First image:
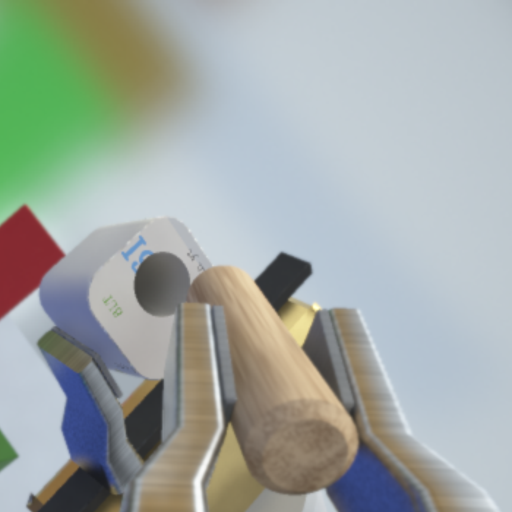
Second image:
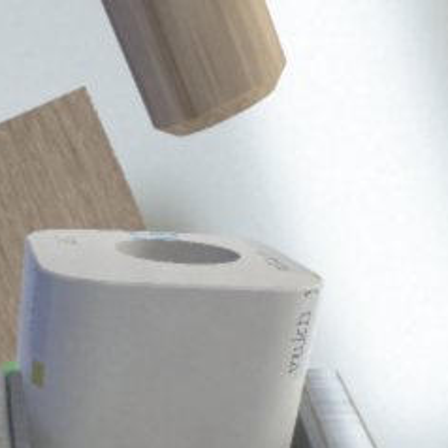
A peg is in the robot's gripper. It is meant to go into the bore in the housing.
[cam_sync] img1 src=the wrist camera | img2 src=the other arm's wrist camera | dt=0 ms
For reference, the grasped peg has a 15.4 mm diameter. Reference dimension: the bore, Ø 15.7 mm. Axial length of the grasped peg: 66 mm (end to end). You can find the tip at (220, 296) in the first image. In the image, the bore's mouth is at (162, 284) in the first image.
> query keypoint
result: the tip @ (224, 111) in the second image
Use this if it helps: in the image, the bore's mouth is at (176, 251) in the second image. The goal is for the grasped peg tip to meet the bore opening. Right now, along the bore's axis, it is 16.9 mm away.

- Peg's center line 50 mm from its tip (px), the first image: (275, 401)
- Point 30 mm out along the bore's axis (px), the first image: (239, 285)
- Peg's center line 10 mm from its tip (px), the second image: (191, 26)
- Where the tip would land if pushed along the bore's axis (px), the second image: (201, 259)
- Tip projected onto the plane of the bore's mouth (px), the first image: (178, 294)
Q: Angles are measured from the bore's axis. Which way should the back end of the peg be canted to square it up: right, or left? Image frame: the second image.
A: It should be canted right.
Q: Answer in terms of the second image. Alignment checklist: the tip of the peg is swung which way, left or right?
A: right
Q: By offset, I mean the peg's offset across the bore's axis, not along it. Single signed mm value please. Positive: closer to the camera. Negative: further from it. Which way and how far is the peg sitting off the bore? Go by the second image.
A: 4.1
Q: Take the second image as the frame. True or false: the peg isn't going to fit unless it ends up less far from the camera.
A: False
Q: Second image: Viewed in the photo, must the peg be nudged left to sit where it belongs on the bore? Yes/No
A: Yes
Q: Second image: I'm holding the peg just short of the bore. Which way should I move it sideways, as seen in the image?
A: Left.
